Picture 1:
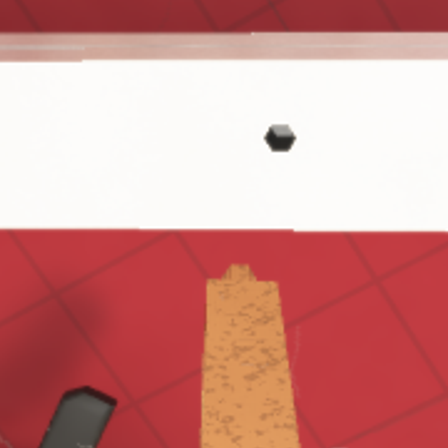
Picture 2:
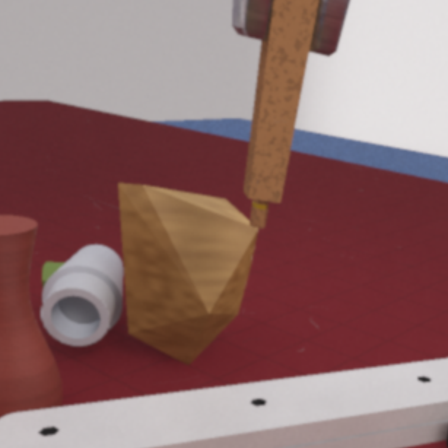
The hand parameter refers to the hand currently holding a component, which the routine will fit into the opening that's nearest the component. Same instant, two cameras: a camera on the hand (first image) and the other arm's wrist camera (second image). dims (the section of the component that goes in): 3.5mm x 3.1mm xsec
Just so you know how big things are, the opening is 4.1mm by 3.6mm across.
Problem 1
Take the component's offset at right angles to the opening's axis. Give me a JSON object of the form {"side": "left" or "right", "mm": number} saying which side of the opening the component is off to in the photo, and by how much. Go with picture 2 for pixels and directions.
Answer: {"side": "left", "mm": 0.9}

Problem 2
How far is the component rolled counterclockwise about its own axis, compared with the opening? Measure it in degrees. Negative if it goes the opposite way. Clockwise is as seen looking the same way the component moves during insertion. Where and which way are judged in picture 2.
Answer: -6.0

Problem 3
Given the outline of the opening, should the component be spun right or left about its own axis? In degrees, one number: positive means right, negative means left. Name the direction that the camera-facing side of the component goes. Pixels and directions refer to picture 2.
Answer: +6.0

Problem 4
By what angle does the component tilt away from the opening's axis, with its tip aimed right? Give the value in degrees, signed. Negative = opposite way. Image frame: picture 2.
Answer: -7.8

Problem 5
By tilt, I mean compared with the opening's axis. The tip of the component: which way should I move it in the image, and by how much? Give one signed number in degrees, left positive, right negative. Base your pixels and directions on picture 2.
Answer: -7.8°

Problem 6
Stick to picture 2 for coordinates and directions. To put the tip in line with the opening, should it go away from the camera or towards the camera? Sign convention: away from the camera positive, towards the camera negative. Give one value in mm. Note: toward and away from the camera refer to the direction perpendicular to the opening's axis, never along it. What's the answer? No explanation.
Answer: -0.9

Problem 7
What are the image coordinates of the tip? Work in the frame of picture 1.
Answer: (239,277)

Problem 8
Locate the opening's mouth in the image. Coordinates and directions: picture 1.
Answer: (280,138)

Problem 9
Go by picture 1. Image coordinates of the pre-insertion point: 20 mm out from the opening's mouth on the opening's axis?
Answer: (265,198)

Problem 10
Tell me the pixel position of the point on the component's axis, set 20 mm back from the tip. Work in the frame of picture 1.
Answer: (243,379)

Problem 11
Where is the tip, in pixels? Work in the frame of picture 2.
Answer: (257,226)

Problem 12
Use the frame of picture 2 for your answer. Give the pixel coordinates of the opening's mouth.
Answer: (258,402)

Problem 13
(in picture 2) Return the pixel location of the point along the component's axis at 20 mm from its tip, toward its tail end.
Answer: (271,132)

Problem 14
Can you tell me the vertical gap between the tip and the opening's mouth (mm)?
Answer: 43.9

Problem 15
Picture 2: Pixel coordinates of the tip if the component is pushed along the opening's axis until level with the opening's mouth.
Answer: (255,400)

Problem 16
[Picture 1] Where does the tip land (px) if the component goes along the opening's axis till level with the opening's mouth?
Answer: (275,129)

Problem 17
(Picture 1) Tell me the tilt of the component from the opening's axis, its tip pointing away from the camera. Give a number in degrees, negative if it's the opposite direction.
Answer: -1.0

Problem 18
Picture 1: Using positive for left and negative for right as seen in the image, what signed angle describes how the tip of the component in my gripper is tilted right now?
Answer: 7.8°

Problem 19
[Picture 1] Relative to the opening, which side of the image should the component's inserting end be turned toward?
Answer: Right

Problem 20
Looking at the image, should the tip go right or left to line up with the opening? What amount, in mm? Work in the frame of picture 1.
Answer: 0.8 mm right

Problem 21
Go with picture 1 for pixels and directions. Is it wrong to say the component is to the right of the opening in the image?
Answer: Yes
